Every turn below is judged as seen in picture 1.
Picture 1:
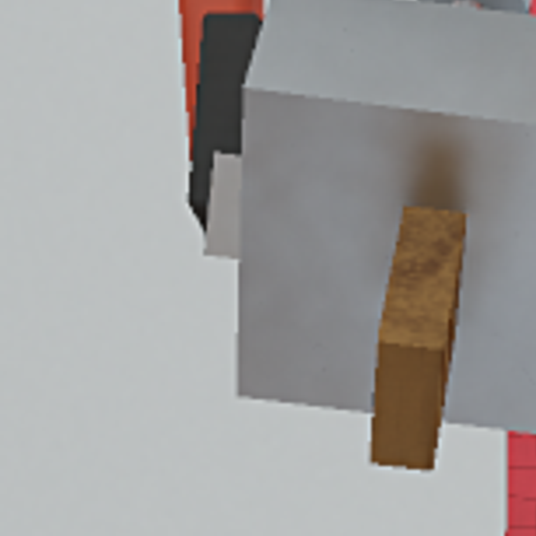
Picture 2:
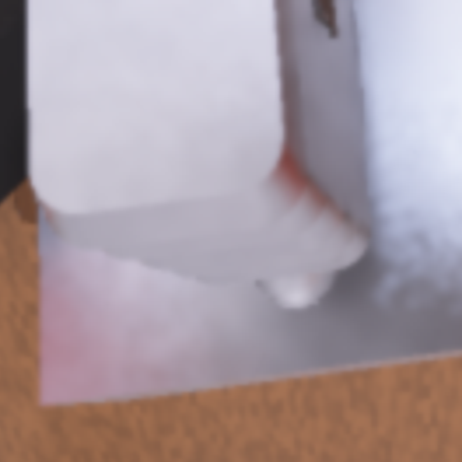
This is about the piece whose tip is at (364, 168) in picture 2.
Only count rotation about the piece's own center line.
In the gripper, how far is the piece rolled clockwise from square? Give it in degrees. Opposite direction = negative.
+8
